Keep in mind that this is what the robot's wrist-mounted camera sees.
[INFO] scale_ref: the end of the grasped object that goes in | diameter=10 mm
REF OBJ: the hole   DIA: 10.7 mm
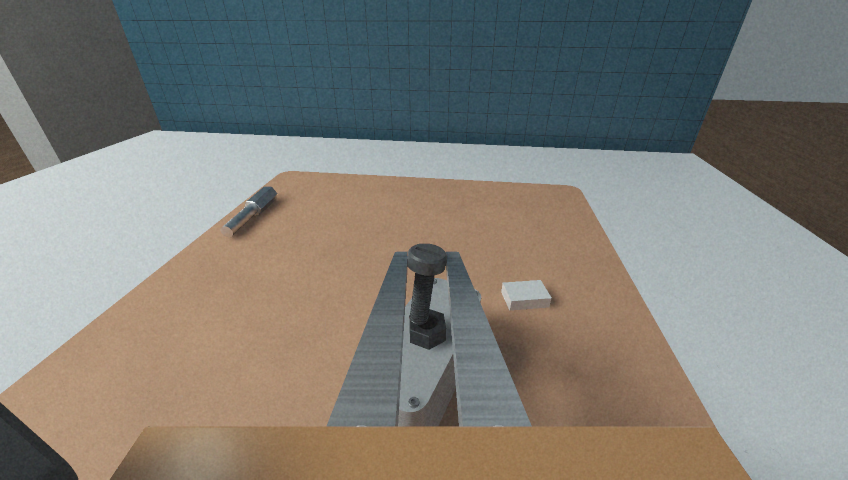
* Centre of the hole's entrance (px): (427, 321)
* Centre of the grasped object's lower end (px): (418, 318)
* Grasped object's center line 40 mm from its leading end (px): (427, 253)
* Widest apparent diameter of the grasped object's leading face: 18 px
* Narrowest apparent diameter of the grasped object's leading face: 12 px
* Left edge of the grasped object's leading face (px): (409, 318)
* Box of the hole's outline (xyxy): [417, 314, 437, 328]
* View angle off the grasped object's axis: 51 deg
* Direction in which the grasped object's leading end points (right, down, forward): [-0.12, 0.88, 0.45]
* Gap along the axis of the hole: 0.0019 m
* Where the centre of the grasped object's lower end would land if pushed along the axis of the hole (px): (418, 321)

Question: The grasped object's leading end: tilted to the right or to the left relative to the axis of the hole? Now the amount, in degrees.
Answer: Left, 7 deg

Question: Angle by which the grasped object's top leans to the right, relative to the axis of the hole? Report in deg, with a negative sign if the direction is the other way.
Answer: 7

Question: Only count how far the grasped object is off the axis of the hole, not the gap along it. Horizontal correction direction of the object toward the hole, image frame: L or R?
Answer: R

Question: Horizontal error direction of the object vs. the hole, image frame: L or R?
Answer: L

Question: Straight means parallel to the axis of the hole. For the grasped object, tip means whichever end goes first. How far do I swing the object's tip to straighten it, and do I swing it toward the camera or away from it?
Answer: 5°, away from the camera

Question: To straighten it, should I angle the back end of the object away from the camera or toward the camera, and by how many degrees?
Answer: Toward the camera, 5 degrees
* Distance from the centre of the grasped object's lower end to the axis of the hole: 0.0046 m
